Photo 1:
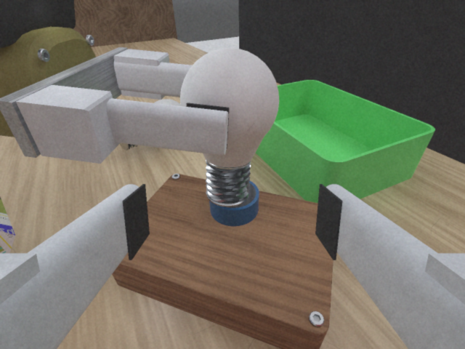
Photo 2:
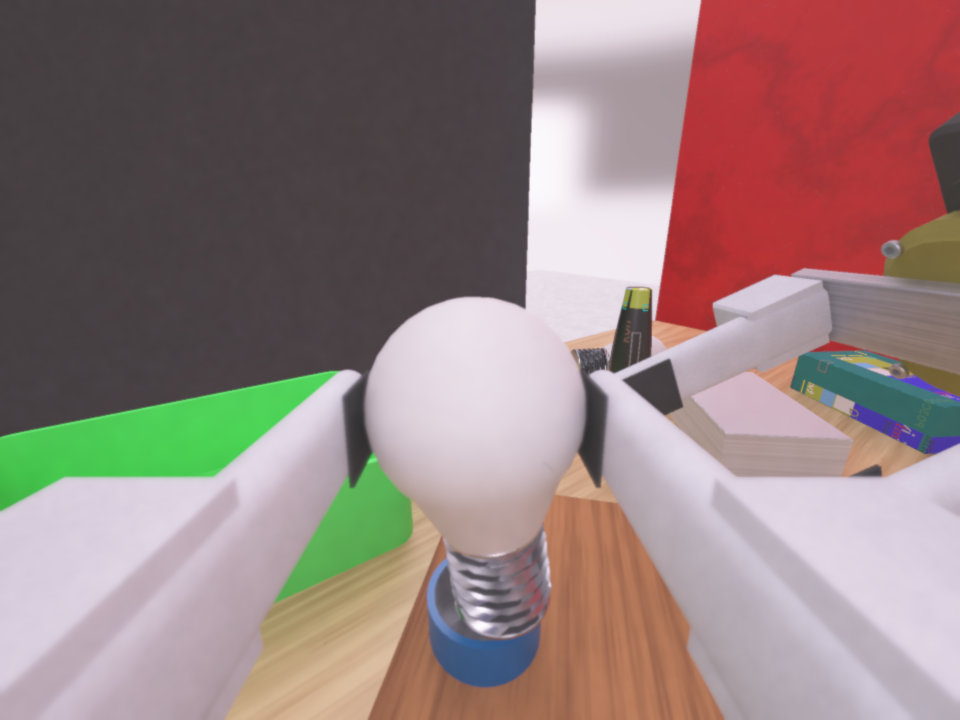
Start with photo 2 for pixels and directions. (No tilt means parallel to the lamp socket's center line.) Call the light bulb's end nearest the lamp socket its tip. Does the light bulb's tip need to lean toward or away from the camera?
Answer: It needs to lean away from the camera.
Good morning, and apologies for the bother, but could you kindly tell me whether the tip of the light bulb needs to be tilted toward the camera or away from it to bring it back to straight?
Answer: Away
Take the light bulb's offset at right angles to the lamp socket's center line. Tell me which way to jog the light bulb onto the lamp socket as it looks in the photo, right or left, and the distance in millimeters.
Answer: Left, 5.0 millimeters
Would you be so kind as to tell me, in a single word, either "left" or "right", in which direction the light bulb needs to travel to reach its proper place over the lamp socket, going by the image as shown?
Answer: left
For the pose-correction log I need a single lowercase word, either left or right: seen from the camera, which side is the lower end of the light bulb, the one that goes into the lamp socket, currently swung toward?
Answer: right
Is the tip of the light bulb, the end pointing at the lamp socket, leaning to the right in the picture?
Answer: Yes
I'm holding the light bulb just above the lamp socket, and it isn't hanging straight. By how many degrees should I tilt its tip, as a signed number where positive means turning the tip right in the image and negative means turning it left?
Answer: -7°
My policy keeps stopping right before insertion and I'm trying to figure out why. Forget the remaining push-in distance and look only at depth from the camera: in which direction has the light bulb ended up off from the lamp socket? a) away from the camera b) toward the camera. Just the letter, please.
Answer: b
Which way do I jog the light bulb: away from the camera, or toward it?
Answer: away
